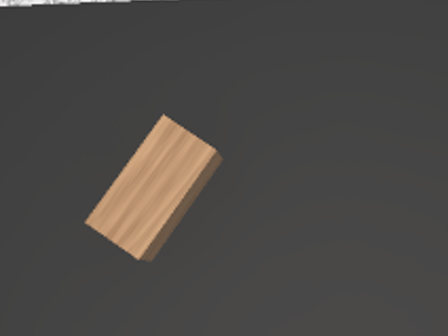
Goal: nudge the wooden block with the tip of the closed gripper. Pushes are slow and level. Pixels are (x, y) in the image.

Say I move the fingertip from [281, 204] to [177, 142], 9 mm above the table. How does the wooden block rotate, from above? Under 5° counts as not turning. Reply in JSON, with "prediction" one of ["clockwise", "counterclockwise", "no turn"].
{"prediction": "counterclockwise"}
